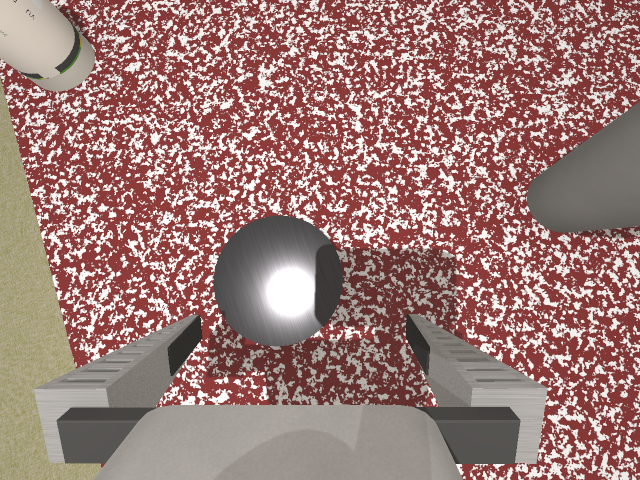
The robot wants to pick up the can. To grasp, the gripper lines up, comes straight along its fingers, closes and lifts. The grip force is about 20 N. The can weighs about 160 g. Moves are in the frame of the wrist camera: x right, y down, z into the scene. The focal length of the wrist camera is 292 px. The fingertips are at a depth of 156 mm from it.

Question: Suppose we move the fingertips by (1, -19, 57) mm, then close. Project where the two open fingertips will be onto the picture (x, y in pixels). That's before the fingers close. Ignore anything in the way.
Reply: (235, 276) and (384, 275)

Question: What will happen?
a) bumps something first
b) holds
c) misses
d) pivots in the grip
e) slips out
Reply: a

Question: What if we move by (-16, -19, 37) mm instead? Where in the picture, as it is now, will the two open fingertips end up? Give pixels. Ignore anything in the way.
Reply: (200, 281) and (364, 280)

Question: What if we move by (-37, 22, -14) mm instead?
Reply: (114, 380) and (338, 379)
